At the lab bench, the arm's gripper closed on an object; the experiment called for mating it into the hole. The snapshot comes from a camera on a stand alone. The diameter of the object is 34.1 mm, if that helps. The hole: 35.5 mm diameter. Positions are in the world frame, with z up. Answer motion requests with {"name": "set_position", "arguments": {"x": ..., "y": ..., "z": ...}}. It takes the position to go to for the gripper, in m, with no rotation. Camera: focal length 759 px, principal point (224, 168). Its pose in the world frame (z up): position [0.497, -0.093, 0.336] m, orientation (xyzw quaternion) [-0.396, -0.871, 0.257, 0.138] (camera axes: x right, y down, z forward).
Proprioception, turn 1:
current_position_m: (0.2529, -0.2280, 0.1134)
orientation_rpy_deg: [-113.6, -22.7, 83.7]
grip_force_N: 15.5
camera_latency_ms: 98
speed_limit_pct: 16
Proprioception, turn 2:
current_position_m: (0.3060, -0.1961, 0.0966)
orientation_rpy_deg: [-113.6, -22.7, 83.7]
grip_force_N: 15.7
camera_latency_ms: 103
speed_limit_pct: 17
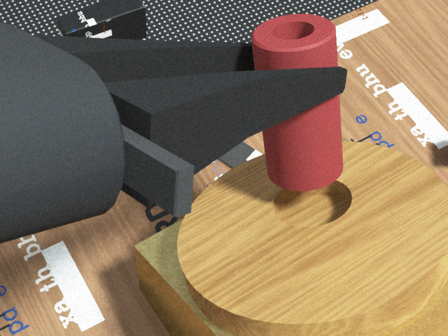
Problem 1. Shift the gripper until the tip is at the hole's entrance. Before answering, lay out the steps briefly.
Now at (0.3060, -0.1961, 0.0966)
Move by (0.0080, 0.0111, -0.0067)
x: 0.3060 + 0.0080 = 0.3140
y: -0.1961 + 0.0111 = -0.1850
z: 0.0966 - 0.0067 = 0.0899
So: {"name": "set_position", "arguments": {"x": 0.3140, "y": -0.1850, "z": 0.0899}}
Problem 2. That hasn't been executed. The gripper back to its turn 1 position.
{"name": "set_position", "arguments": {"x": 0.2529, "y": -0.2280, "z": 0.1134}}
